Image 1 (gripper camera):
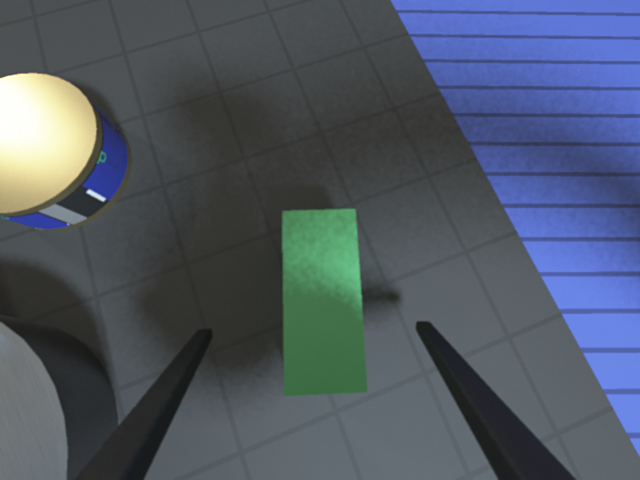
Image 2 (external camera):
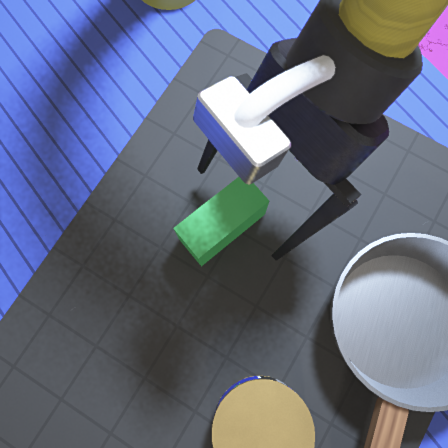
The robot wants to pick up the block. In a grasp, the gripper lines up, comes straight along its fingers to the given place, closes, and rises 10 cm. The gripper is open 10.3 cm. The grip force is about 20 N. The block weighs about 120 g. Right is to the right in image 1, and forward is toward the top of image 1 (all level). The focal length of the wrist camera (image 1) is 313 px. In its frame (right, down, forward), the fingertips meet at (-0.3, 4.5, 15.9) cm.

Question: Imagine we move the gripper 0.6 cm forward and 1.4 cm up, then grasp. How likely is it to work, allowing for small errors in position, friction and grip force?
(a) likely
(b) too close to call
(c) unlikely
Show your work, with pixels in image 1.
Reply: Open fingertips: (203, 322) and (423, 314)
Their height above the table: 4.1 cm
Way in: clear.
The fingers overlap it by 0.9 cm from their tips.
Width at the pads: 3.5 cm
Once gripped, the pads press on it head-on.
Weight: about 120 g
Center of mass: (321, 298)
The pads can hold that.
Answer: a

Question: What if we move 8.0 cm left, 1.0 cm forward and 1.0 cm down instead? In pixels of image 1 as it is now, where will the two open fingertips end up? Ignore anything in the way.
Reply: (69, 311) and (261, 305)

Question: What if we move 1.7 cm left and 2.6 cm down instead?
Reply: (198, 330) and (374, 324)

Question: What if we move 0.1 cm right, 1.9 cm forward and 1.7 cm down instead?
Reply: (227, 296) and (406, 291)

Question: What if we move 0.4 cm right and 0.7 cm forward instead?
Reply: (222, 317) and (423, 310)
